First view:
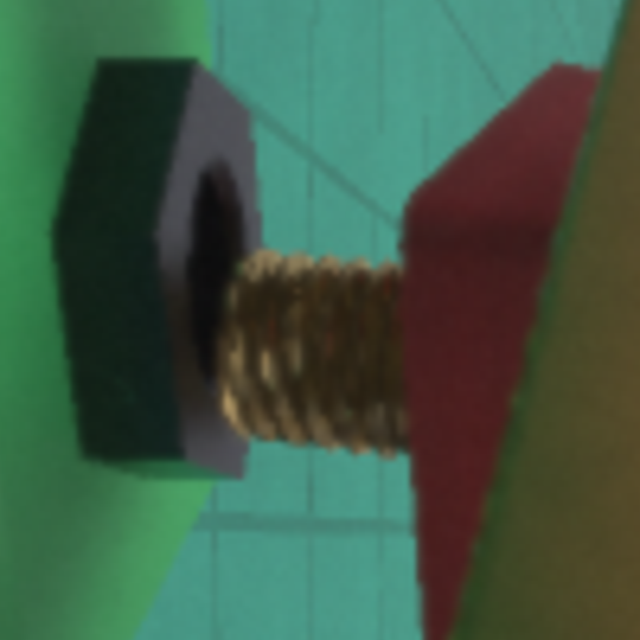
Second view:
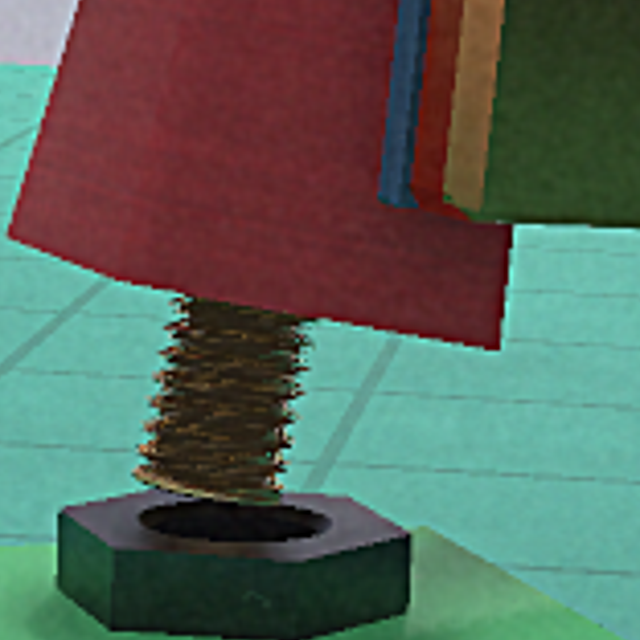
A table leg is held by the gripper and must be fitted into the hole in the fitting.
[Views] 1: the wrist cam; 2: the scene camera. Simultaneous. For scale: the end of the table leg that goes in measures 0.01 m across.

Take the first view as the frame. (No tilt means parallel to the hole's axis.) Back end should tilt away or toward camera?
away

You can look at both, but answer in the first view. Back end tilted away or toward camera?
toward

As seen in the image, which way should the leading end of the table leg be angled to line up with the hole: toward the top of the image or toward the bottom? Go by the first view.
bottom

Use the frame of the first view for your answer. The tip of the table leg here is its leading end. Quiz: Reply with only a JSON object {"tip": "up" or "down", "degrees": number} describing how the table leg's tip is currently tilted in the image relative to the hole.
{"tip": "up", "degrees": 6}

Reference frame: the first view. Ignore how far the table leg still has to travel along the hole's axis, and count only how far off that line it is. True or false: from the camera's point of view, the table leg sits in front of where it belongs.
False

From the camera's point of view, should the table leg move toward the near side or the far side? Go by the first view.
Toward the near side.

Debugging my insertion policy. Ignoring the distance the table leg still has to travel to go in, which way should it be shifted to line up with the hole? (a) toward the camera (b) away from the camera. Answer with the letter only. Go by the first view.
a

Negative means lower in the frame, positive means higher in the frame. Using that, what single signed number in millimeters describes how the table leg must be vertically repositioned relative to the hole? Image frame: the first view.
+3.3 mm
